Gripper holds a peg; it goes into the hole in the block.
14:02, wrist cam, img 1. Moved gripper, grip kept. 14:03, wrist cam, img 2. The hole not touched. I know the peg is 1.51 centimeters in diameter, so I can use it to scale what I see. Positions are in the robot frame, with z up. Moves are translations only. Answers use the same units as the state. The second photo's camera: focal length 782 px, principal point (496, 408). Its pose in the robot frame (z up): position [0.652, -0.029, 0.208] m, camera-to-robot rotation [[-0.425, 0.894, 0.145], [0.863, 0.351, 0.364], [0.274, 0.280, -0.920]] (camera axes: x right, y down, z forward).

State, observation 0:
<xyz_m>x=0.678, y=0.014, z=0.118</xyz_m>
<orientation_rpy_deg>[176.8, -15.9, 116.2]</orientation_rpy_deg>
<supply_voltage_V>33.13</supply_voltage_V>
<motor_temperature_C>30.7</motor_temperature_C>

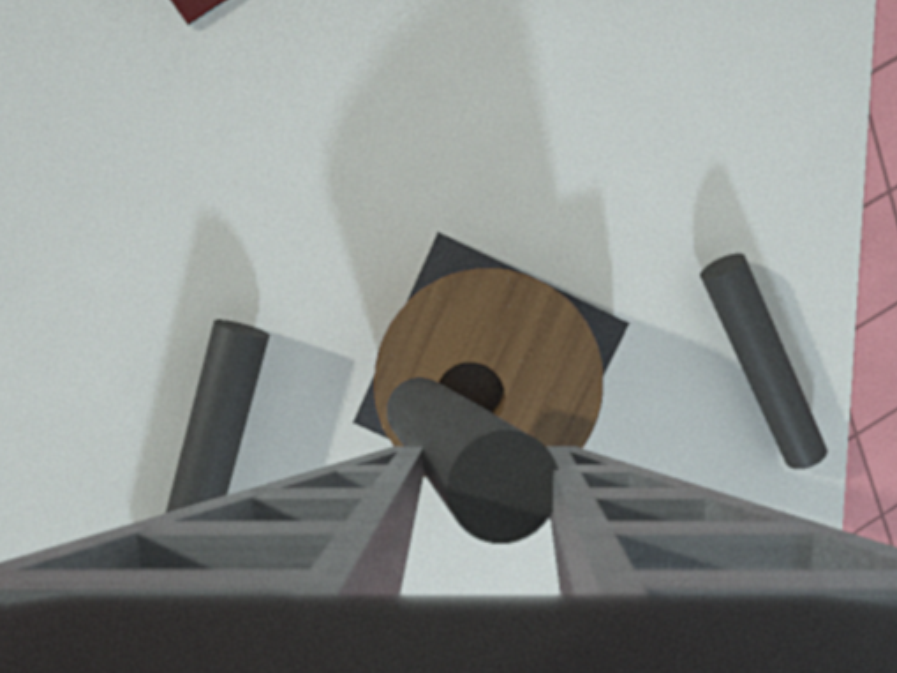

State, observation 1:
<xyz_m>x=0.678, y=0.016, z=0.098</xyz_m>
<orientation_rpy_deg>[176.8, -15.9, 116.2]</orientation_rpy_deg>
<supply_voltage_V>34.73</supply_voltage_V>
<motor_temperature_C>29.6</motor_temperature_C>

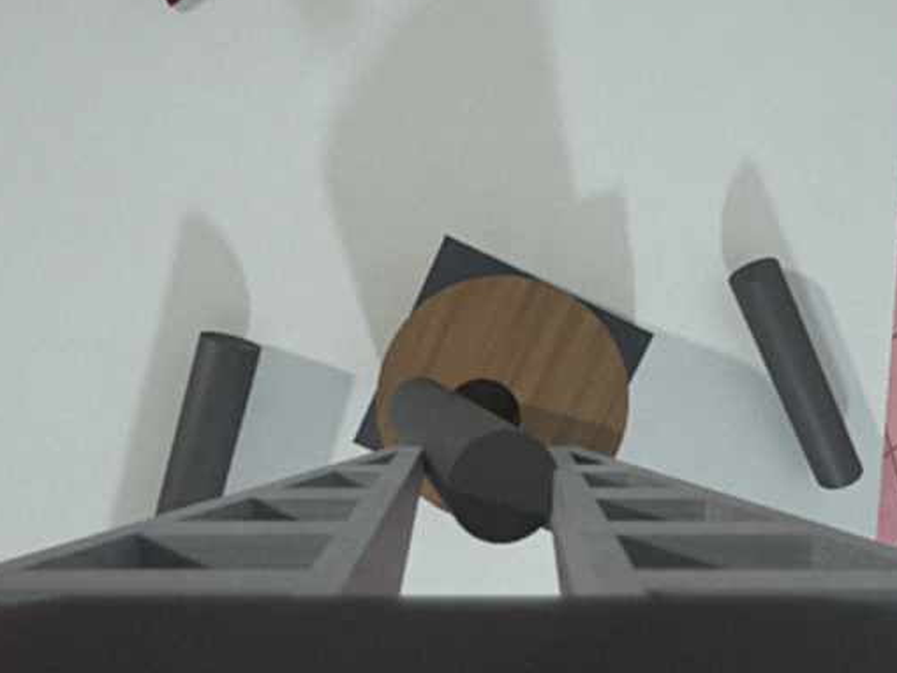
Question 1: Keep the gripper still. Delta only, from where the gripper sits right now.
x=0.000, y=0.000, z=0.000
